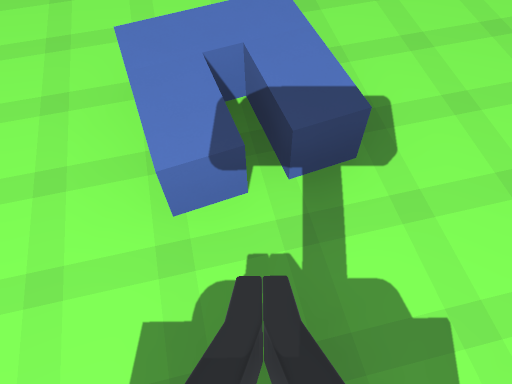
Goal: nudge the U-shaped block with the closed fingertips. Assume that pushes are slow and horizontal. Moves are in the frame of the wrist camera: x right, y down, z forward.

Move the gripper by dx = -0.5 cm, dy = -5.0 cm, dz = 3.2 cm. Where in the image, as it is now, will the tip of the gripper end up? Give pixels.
(247, 141)

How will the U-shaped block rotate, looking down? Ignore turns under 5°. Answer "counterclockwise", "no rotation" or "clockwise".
no rotation

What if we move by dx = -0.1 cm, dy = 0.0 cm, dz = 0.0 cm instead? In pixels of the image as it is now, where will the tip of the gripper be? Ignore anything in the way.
(257, 296)
